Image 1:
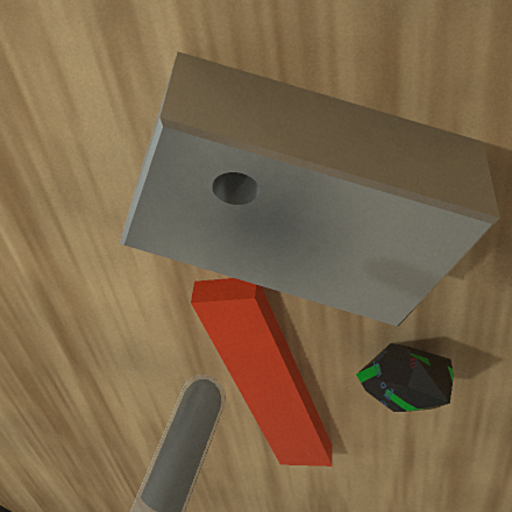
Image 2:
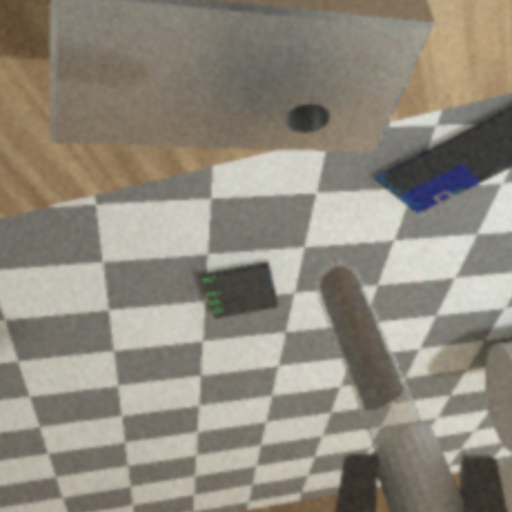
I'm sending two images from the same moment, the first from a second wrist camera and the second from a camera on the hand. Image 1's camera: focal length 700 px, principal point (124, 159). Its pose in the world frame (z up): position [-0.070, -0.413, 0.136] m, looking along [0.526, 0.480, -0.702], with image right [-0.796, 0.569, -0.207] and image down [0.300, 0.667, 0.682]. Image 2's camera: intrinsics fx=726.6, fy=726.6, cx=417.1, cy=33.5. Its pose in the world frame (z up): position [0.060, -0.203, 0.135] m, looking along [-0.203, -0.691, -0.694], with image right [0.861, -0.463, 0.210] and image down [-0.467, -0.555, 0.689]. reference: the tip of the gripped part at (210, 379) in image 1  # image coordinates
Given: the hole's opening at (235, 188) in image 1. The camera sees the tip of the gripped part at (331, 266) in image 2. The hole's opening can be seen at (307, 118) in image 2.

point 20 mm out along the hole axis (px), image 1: (225, 258)
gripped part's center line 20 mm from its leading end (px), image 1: (171, 477)
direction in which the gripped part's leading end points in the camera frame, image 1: [0.42, -0.64, 0.65]
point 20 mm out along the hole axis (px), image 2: (317, 190)
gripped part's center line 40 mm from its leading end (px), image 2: (422, 495)
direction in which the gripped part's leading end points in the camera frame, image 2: [-0.42, -0.65, 0.63]
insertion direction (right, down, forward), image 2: [-0.21, -0.69, 0.69]
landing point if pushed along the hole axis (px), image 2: (307, 94)
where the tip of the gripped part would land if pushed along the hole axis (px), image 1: (232, 214)

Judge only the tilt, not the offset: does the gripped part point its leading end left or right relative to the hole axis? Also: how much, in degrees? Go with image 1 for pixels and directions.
right, 13°

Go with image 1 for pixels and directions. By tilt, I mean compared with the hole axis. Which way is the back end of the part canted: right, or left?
It's canted left.

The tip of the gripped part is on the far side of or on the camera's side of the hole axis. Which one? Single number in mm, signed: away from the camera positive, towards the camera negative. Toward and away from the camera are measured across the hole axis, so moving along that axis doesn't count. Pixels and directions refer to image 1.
8.6
